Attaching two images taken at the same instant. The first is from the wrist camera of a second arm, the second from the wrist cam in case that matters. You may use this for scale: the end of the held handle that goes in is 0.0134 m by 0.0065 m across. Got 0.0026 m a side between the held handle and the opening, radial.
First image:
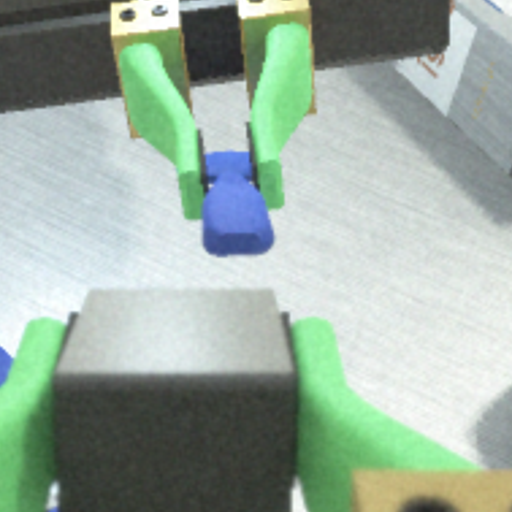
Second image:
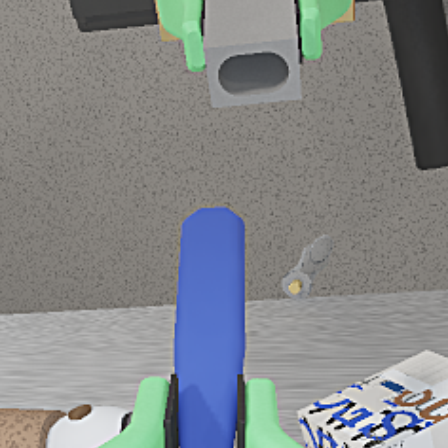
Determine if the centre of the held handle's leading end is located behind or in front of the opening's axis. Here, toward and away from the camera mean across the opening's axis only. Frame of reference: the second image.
in front
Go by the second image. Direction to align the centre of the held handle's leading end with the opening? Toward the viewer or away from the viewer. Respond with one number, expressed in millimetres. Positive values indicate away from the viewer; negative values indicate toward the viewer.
1.4
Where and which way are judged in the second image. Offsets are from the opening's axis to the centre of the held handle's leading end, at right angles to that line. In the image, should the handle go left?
No
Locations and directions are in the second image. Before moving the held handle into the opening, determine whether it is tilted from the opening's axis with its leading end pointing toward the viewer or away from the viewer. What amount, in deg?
0°
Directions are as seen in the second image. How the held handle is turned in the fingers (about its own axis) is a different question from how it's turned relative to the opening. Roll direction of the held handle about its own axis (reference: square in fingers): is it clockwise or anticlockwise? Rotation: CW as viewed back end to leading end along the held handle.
anticlockwise
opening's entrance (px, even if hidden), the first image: [181, 351]
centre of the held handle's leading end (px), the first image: [238, 243]
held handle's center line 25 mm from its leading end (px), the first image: [235, 218]
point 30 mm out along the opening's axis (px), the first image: [185, 296]
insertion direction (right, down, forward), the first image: [0.00, 0.28, -0.96]
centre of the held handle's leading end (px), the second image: [213, 214]
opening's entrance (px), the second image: [253, 74]
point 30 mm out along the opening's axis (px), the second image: [255, 141]
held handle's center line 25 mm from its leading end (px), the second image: [210, 296]
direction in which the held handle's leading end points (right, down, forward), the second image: [0.00, -0.77, 0.63]
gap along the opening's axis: 59.1 mm
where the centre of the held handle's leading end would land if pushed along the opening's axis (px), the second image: [217, 69]
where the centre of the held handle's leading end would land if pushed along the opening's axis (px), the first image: [250, 333]
